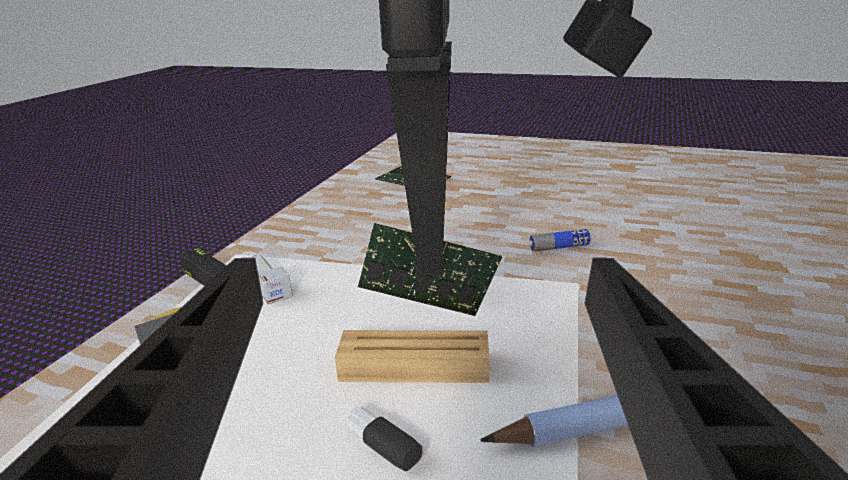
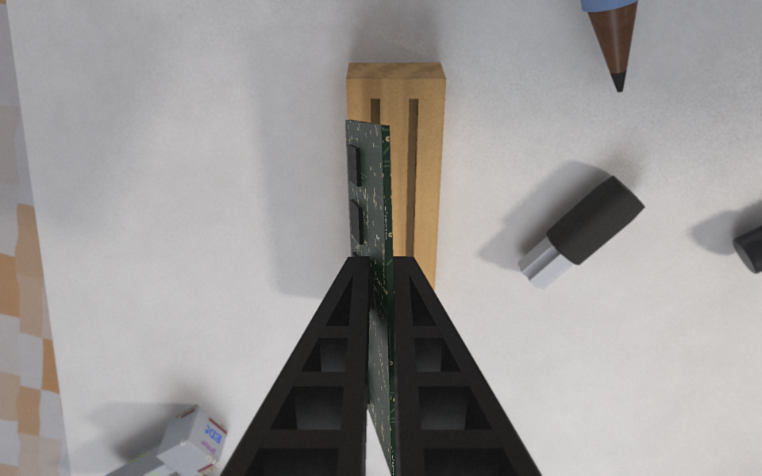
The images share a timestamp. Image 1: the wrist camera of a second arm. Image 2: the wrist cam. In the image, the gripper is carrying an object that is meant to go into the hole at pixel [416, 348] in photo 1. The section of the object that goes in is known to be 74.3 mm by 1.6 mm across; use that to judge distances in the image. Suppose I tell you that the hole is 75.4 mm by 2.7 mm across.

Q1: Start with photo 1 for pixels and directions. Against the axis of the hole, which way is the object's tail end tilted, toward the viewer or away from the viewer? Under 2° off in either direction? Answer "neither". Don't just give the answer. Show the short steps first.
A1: Leading end at (417,301)
20 mm back along its center line: (425,277)
If it were straight, that would be at (415,272)
The difference has a component of 3.8 px toward the viewer
At about 0.84 px/mm, that's 3.8 / 0.84 = 4.5 mm
Its tail end leans asin(4.5 / 20) = 13° that way, so its leading end points away from the viewer
Answer: toward

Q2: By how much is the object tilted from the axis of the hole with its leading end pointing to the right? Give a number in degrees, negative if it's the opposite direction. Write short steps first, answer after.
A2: Leading end at (417,301)
20 mm back along its center line: (425,277)
If it were straight, that would be at (415,272)
The difference has a component of 9.5 px to the right
At about 1.69 px/mm, that's 9.5 / 1.69 = 5.6 mm
Its tail end leans asin(5.6 / 20) = 16° that way, so its leading end points to the left
Answer: -16

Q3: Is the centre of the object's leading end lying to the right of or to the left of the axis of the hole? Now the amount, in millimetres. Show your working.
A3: Leading end at (417,301), hole at (416,348)
Gap along the axis ≈ 22.7 mm
Pushed straight in, it lands at (418,332)
Its miss has a component of 3.2 px to the right
Scale that way ≈ 1.63 px/mm
Offset = 3.2 / 1.63 = 2.0 mm
Answer: right, 2.0 mm

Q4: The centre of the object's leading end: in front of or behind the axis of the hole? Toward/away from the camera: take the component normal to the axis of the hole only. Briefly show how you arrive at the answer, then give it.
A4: Photo 1: leading end at (417,301), hole at (416,348)
Photo 2: leading end at (353,254), hole at (410,216)
Let g be the gap along the axis, d the offset away from photo 1's camera, and s the offset to the right in photo 1
s ≈ 2.0 mm
In photo 1 it looks 28.3 mm out along the axis: 0.8 g + 0.6 d = 28.3
In photo 2 it looks -16.9 mm across the axis (right is positive): -1.0 d = -16.9
Solving: g = 22.7 mm, d = 16.9 mm
Answer: behind

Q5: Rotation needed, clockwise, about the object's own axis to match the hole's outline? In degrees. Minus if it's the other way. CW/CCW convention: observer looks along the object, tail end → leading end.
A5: 0
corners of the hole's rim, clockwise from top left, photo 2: (408,100), (418,100), (412,310), (404,310)
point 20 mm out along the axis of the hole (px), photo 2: (413,249)
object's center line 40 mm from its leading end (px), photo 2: (381,299)
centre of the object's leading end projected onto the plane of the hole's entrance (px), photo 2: (356,215)
